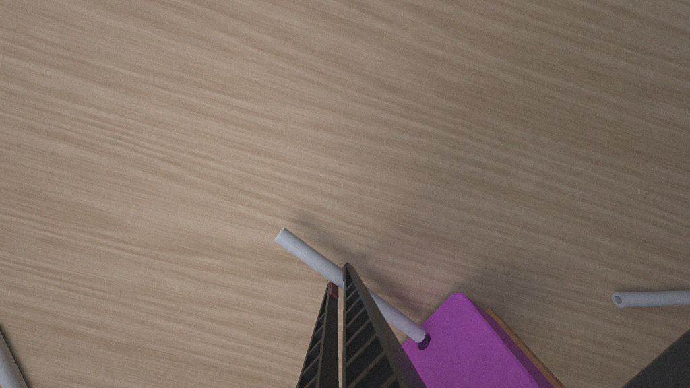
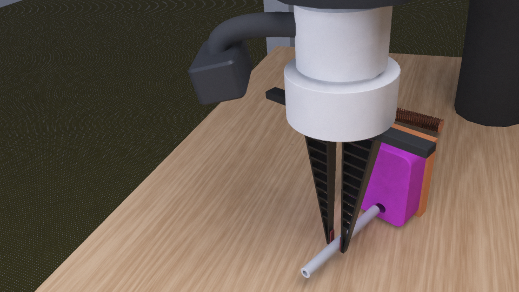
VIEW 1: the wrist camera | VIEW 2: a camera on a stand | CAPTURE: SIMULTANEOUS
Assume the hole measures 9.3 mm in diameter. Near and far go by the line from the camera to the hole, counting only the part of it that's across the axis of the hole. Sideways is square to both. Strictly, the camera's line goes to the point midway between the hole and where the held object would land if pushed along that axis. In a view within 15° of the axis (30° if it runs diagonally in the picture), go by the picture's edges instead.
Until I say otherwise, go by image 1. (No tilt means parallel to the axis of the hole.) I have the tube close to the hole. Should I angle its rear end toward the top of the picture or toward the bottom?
Top
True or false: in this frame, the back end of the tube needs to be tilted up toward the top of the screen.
True
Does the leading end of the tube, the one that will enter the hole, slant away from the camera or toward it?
away
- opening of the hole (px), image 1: (423, 340)
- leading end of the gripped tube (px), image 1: (420, 335)
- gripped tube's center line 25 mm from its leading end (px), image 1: (385, 310)
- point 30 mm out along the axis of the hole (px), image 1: (382, 309)
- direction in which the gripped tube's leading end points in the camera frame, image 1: [0.77, 0.61, 0.17]
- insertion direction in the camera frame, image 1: [0.76, 0.63, 0.13]
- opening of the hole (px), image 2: (380, 208)
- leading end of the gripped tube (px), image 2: (375, 209)
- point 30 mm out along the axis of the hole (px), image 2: (359, 227)
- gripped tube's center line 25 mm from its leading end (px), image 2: (359, 224)
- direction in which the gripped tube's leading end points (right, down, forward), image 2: [0.69, -0.39, 0.61]
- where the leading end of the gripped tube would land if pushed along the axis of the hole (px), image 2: (378, 206)
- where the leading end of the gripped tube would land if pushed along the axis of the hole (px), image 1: (426, 339)
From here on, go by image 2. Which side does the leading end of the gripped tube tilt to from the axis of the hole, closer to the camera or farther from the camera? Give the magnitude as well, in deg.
3 degrees farther
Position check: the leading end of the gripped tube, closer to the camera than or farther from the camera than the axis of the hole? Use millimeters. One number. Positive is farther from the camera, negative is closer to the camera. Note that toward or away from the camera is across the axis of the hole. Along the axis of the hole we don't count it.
0
